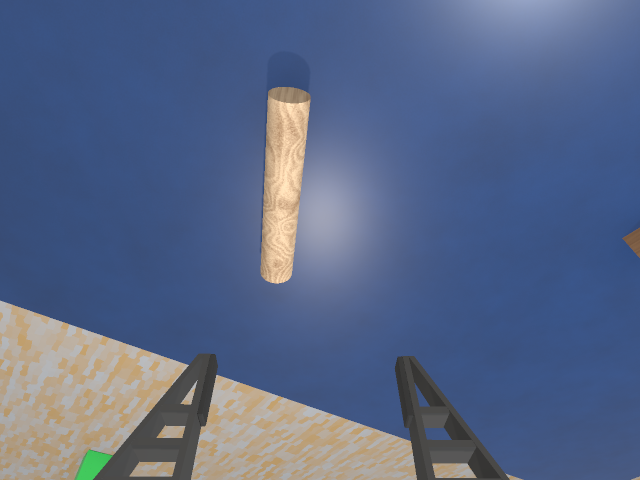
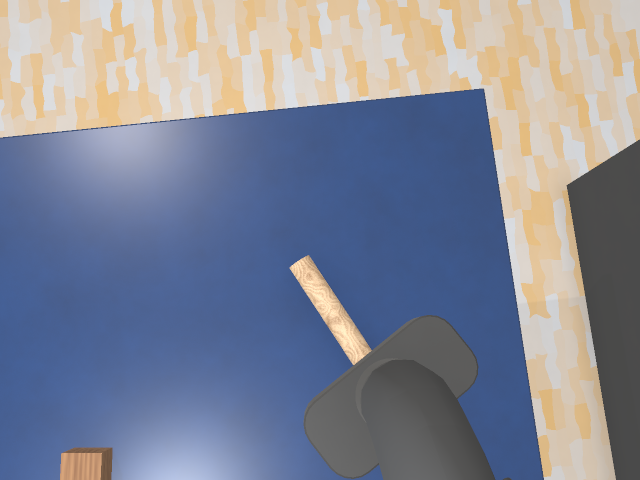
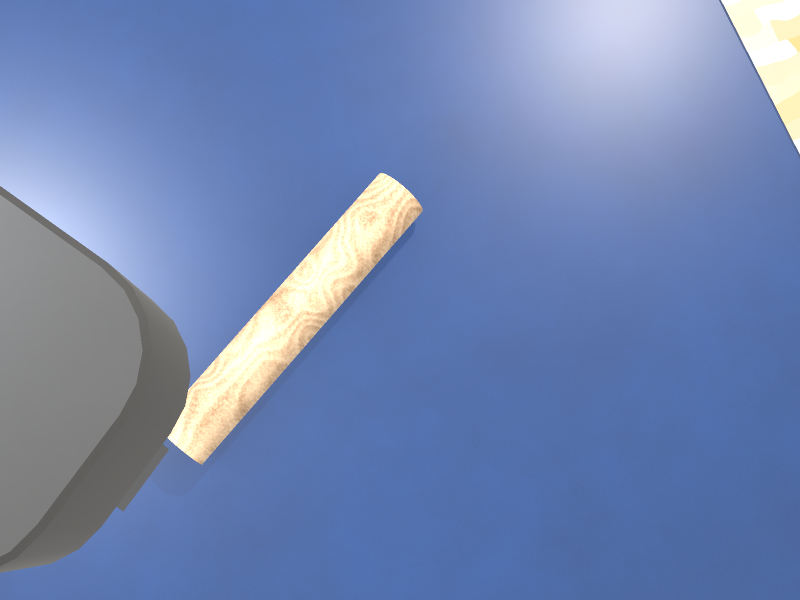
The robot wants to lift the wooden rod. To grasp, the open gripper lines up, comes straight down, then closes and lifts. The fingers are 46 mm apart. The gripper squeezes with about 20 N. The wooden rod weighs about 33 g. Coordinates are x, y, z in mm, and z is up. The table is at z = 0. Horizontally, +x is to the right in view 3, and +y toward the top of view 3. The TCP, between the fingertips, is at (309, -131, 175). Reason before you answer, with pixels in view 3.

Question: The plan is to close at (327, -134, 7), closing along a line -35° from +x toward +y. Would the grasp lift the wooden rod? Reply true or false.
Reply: Open fingertips: (169, 385) and (262, 453)
Their height above the table: 7 mm
Way in: clear.
The fingers overlap it by 17 mm from their tips.
Width at the pads: 22 mm
Once gripped, the pads press on it head-on.
Weight: about 33 g
Center of mass: (292, 315), 51 mm horizontally from the middle of where it's gripped
The pads can hold that.
Answer: true
